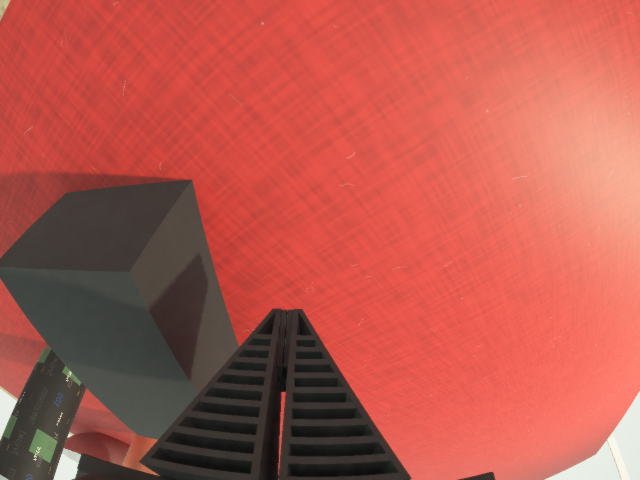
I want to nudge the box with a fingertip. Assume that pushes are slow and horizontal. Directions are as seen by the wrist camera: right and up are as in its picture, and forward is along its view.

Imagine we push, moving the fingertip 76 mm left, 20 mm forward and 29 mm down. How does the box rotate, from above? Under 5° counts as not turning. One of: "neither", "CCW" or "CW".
neither

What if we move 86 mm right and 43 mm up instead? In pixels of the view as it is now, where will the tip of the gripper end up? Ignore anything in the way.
[500, 211]

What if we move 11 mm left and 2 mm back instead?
[258, 324]

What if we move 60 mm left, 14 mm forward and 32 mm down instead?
[167, 374]

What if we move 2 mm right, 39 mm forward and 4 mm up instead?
[300, 296]

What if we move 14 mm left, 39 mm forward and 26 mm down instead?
[270, 351]

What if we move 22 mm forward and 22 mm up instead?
[293, 261]

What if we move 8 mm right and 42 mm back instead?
[306, 366]
